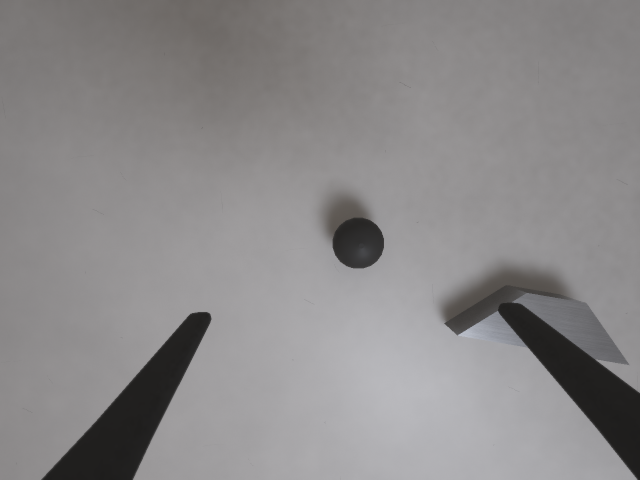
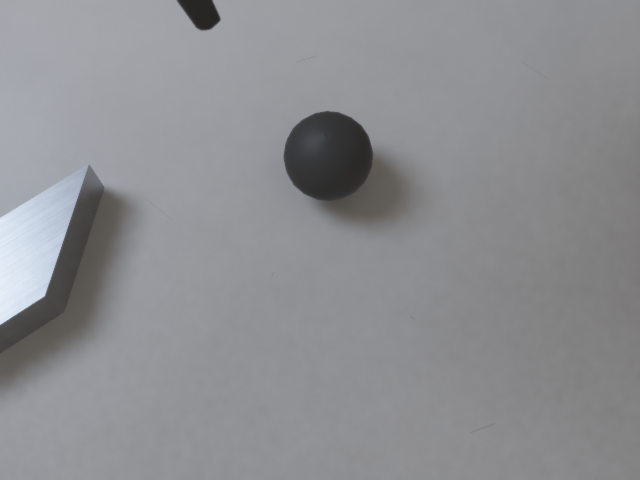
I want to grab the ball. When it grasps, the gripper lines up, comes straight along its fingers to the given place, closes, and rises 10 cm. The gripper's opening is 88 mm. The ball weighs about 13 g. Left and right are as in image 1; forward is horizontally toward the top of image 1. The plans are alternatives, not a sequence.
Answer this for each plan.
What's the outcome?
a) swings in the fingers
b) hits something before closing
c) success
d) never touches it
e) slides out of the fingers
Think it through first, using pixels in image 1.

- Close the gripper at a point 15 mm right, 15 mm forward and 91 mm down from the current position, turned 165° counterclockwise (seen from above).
Open fingertips: [294, 223] and [430, 254]
Their height above the table: 32 mm
Way in: clear.
The fingers overlap it by 3 mm from their tips.
They meet a corner or a slope.
That's too steep for friction to hold.
Answer: e

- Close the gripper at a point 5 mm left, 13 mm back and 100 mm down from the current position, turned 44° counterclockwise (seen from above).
Open fingertips: [285, 325] and [377, 232]
Their height above the table: 23 mm
Way in: a finger hits the ball at [379, 234].
Answer: b
